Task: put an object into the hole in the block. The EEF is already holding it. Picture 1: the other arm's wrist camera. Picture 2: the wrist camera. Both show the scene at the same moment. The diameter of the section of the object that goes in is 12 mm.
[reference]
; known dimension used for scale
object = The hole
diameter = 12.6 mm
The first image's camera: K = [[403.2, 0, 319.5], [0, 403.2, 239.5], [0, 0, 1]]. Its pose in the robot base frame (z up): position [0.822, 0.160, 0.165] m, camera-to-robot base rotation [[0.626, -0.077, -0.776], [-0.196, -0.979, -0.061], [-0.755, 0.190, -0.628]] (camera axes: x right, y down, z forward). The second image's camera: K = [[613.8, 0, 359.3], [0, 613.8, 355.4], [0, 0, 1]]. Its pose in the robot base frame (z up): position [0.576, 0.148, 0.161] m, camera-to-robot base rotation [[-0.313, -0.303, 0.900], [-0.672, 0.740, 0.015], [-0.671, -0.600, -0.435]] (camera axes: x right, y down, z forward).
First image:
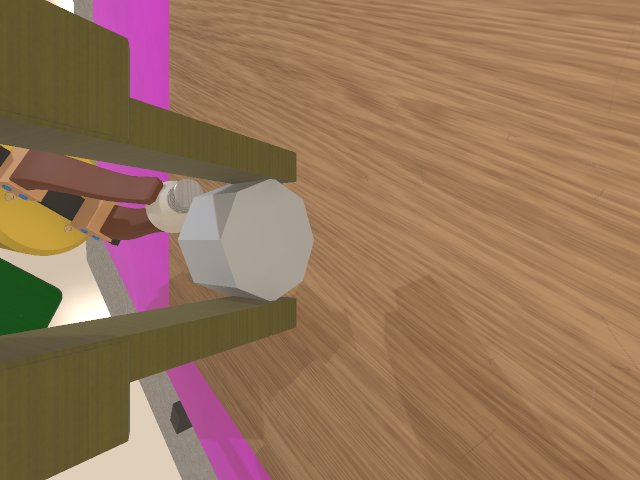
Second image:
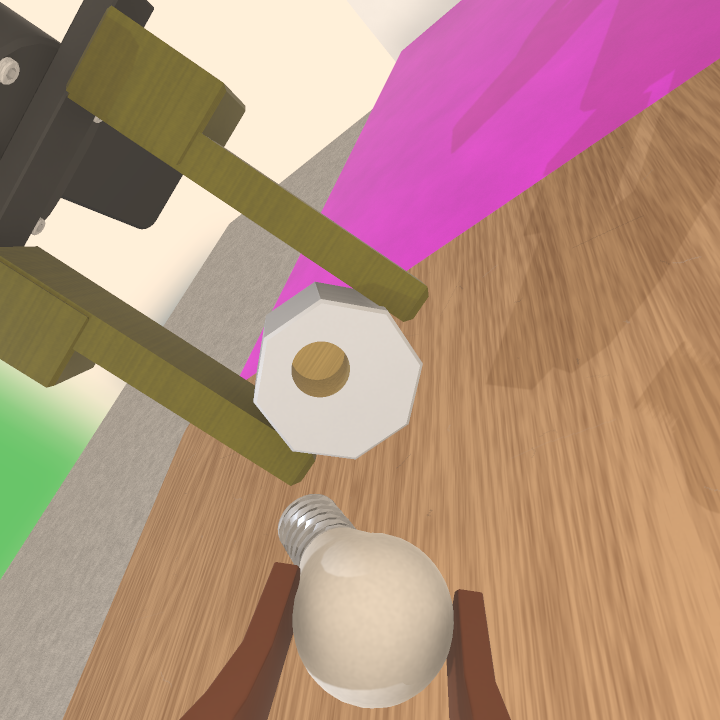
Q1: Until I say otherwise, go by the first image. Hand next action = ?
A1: Swing the object's rear end 10° up in the image and 16° closer to the camera, pivoting on its leading end. Move the object 1.8 cm down in the image and 0.9 cm closer to the camera. Then push it straight in.
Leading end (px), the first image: (189,192)
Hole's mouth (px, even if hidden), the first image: (214,241)
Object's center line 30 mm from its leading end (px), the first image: (171,209)
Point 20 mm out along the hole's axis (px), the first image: (182,241)
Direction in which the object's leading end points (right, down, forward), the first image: [0.53, -0.15, -0.83]
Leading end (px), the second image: (307,521)
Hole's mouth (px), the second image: (320,369)
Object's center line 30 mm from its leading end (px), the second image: (385,634)
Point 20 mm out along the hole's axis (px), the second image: (327,402)
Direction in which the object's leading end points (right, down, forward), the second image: [-0.43, -0.29, 0.85]
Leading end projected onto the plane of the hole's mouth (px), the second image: (302,455)
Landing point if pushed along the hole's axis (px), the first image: (232,186)
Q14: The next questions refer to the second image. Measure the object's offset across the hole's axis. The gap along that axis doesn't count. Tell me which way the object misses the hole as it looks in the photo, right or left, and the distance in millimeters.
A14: Left, 7 millimeters
